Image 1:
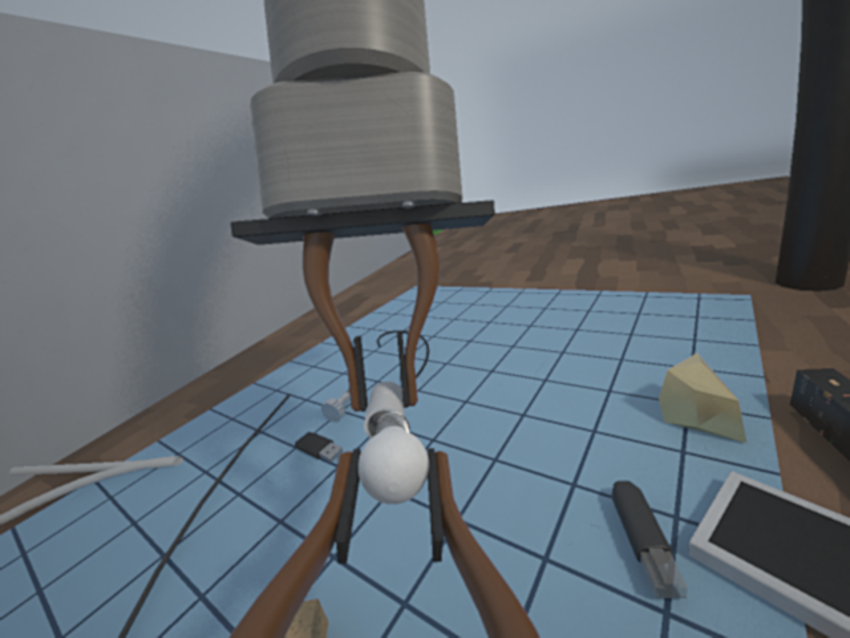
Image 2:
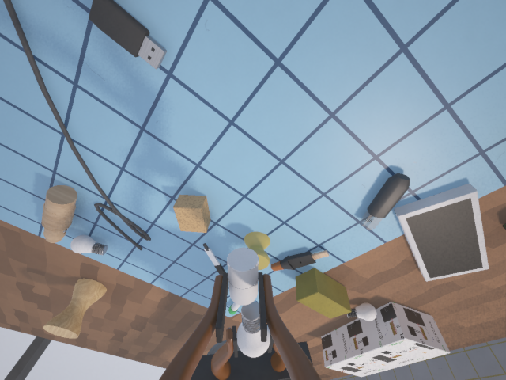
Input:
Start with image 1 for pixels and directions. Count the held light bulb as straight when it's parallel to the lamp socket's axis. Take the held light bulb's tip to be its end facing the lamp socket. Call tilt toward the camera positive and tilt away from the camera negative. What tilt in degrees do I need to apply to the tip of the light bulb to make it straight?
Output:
+3°

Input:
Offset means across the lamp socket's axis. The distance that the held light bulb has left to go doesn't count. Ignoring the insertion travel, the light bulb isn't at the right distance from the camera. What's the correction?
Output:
Move it farther from the camera.

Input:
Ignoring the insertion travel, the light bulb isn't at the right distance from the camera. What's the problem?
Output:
It's too close to the camera.

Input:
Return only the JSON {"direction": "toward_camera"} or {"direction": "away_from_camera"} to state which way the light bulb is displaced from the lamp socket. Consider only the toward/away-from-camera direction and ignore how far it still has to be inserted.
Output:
{"direction": "toward_camera"}

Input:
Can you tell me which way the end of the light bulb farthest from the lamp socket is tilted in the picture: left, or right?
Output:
Right

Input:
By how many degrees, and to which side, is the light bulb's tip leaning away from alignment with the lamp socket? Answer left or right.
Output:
2 degrees, left

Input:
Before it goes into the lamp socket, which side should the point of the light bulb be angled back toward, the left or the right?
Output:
It should be angled back toward the right.

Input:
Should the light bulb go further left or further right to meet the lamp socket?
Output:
left
